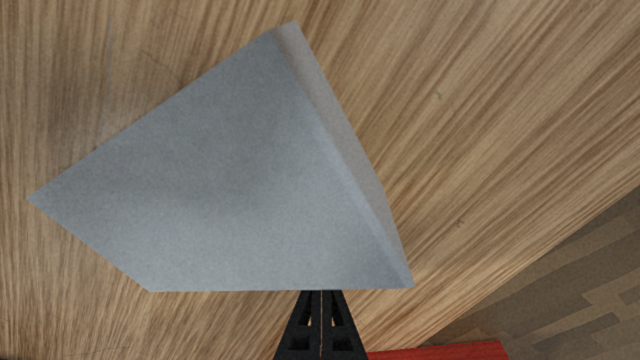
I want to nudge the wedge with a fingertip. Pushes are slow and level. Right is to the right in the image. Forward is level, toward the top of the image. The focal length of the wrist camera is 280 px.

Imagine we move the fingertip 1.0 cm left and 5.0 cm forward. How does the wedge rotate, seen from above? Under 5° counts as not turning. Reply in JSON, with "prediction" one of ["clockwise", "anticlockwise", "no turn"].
{"prediction": "anticlockwise"}
